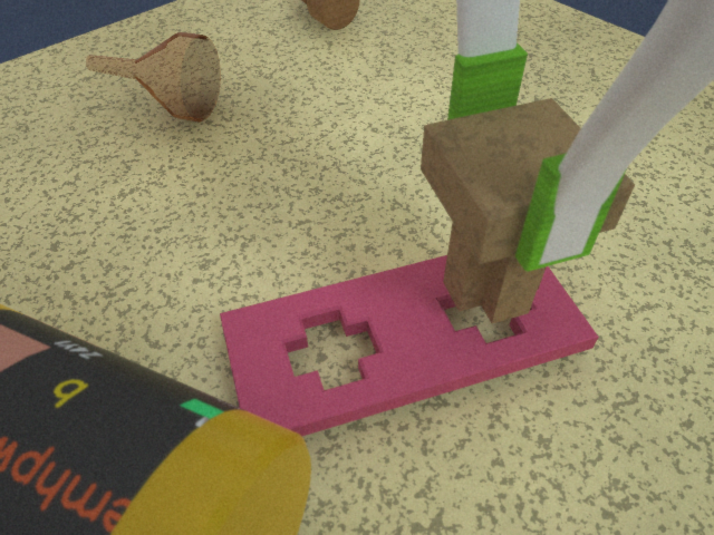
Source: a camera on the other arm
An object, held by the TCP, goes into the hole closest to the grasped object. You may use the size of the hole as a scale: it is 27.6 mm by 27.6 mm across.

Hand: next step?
It's lined up and straight, so push it straight in.

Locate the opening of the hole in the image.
[486, 303]

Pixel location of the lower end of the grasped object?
[490, 285]

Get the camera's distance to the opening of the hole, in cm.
19.7 cm

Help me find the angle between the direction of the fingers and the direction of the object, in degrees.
0

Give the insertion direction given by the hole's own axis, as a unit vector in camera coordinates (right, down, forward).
[0.02, 0.64, 0.77]

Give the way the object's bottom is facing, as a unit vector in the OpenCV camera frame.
[0.02, 0.64, 0.77]

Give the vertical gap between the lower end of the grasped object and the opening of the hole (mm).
9

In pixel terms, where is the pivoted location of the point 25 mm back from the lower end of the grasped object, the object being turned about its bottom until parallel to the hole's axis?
[504, 230]

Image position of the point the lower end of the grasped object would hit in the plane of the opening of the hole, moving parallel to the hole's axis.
[485, 303]

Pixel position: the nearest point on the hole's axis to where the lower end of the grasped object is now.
[490, 286]
